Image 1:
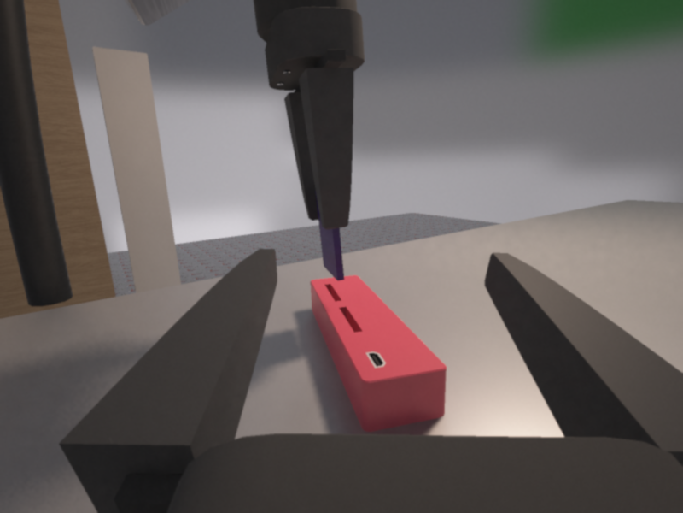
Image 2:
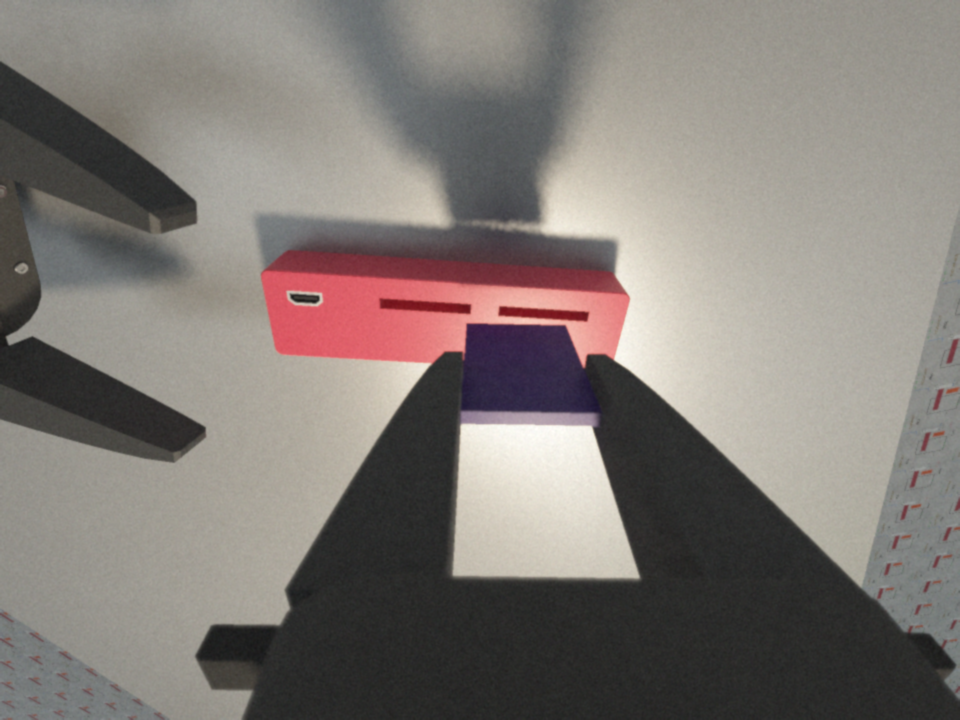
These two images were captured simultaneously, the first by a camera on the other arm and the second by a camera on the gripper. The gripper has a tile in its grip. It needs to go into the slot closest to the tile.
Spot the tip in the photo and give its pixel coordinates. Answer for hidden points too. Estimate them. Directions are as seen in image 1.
x=333, y=272
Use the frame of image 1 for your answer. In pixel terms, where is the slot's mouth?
x=332, y=291
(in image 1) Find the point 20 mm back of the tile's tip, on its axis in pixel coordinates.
x=330, y=248
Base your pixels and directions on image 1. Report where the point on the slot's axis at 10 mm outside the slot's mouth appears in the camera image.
x=332, y=280
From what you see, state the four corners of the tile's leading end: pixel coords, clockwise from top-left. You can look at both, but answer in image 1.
x=323, y=266, x=329, y=265, x=344, y=279, x=337, y=281
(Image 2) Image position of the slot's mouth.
x=543, y=313
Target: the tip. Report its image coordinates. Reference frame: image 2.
x=515, y=329
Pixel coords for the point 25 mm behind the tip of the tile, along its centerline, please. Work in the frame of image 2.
x=520, y=355
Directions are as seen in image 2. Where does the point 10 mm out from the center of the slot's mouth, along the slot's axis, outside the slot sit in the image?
x=546, y=323
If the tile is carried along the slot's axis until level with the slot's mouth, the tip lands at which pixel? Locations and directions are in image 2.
x=512, y=308
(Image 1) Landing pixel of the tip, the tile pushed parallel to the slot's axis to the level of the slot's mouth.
x=334, y=298
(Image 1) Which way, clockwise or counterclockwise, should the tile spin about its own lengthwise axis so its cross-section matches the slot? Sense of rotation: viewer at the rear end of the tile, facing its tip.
clockwise
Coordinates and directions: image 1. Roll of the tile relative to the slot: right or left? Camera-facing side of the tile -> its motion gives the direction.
right
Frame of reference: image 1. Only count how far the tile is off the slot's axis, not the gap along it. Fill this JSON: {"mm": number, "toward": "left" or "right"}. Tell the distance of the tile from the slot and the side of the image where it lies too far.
{"mm": 1, "toward": "right"}
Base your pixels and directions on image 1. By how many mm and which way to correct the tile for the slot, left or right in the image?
1 mm left
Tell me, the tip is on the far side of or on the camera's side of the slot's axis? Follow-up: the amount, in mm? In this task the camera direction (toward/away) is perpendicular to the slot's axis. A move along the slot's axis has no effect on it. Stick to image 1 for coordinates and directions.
15 mm to the camera's side
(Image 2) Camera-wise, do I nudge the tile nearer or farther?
farther
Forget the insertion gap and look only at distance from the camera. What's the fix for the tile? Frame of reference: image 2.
Move it away from the camera.
